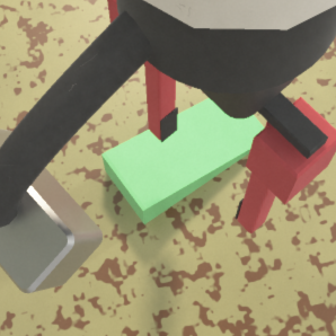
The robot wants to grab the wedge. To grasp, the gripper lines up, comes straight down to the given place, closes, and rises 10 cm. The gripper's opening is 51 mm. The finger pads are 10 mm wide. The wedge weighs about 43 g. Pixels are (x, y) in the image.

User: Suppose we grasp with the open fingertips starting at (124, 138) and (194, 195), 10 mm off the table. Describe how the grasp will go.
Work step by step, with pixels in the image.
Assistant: Way in: clear.
The fingers overlap it by 12 mm from their tips.
Width at the pads: 41 mm
Once gripped, the pads press on it about 15° from head-on.
Weight: about 43 g
Center of mass: (172, 160), 9 mm horizontally from the middle of where it's gripped
The pads can hold that.
Answer: It's held firmly, and lifts cleanly.
